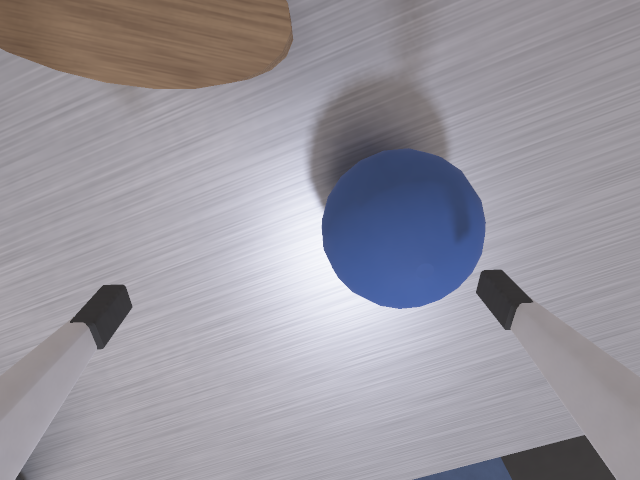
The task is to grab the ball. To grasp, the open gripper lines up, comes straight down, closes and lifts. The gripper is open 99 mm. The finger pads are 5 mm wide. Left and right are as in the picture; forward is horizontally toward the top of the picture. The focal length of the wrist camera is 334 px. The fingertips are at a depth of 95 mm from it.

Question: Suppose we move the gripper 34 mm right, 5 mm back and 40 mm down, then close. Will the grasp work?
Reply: Yes.

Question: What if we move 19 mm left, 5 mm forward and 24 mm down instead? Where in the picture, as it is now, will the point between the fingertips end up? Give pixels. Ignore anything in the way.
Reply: [249, 235]
